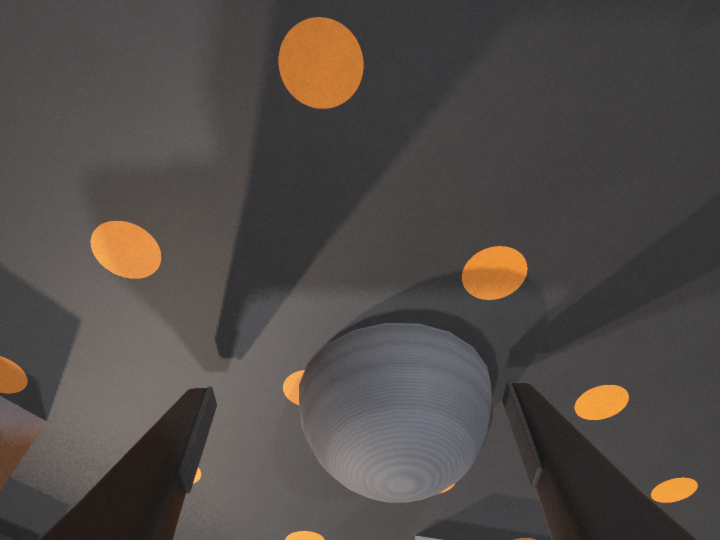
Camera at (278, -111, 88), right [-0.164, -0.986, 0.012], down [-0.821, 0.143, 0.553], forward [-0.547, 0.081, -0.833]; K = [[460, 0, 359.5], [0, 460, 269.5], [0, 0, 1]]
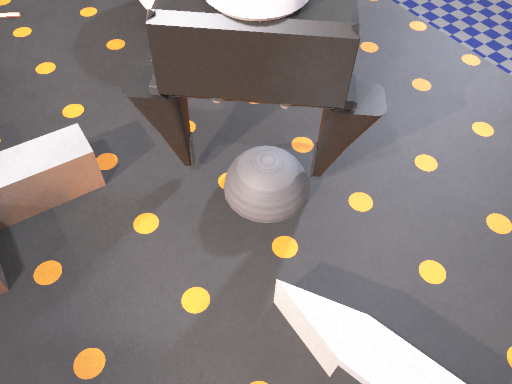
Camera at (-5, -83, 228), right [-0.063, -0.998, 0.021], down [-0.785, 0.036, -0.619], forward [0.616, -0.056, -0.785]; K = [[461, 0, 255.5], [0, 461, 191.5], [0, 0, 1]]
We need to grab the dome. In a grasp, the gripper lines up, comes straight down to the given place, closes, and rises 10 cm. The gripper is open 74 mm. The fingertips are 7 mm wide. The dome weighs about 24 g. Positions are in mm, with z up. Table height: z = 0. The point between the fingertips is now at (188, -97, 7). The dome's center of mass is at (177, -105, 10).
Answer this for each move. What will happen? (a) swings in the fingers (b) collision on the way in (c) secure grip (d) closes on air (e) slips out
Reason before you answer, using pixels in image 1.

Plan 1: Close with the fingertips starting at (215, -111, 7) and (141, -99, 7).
Open fingertips: (400, 303) and (390, 492)
Their height above the table: 7 mm
Way in: clear.
The fingers overlap it by 19 mm from their tips.
Width at the pads: 50 mm
Once gripped, the pads press on it about 15° from head-on.
Weight: about 24 g
Center of mass: (397, 425), 1 mm horizontally from the middle of where it's gripped
The pads can hold that.
Answer: c
